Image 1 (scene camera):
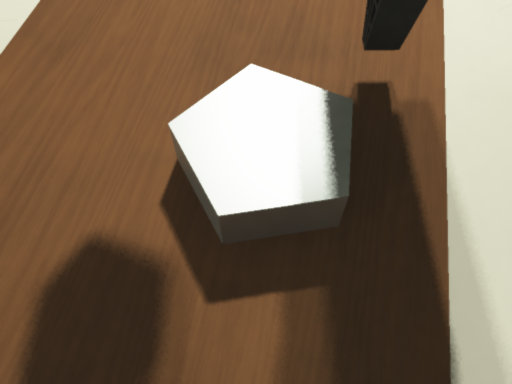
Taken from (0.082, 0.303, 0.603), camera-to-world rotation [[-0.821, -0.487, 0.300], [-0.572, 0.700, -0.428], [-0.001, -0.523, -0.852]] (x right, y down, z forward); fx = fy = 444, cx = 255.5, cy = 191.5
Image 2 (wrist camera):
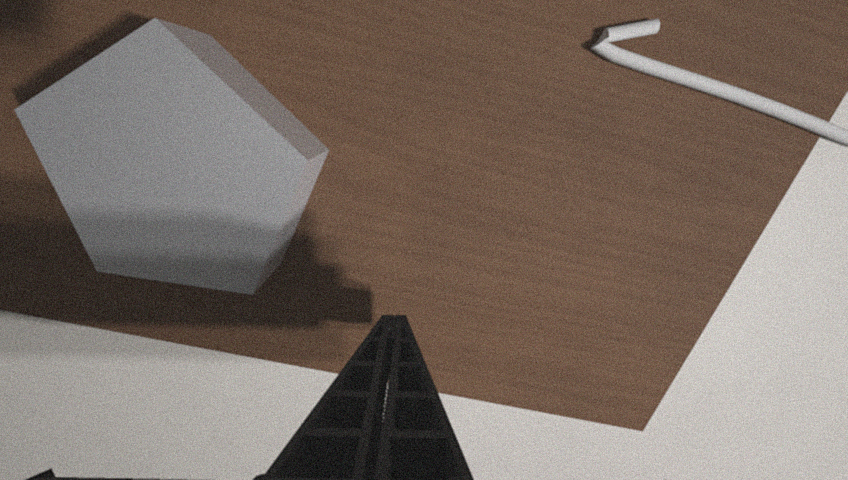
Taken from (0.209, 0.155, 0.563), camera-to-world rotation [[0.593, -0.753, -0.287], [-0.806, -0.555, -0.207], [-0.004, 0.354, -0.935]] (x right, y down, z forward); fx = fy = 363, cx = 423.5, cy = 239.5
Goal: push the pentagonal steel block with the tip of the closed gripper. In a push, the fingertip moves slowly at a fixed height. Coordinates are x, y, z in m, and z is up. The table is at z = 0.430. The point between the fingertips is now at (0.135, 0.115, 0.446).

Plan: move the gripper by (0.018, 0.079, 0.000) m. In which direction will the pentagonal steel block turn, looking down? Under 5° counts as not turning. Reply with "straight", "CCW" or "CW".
CCW

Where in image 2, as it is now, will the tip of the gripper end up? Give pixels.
(224, 173)
